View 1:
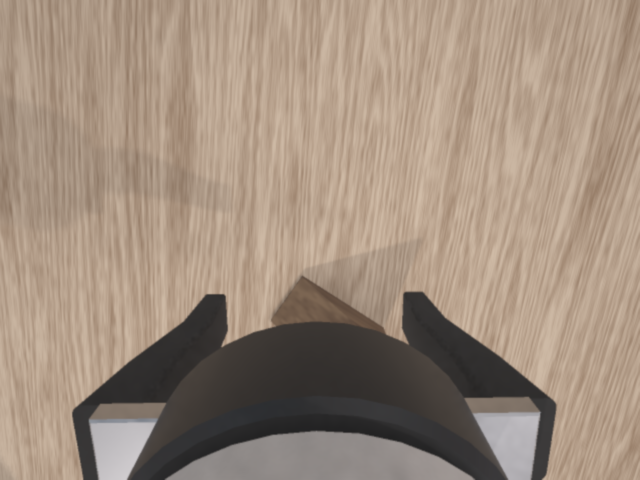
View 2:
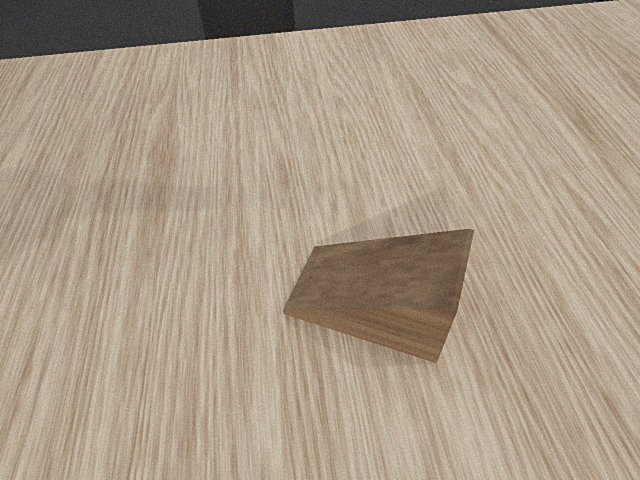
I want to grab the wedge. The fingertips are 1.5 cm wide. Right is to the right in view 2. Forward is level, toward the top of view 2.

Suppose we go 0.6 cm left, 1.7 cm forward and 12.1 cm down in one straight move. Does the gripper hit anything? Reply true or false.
true
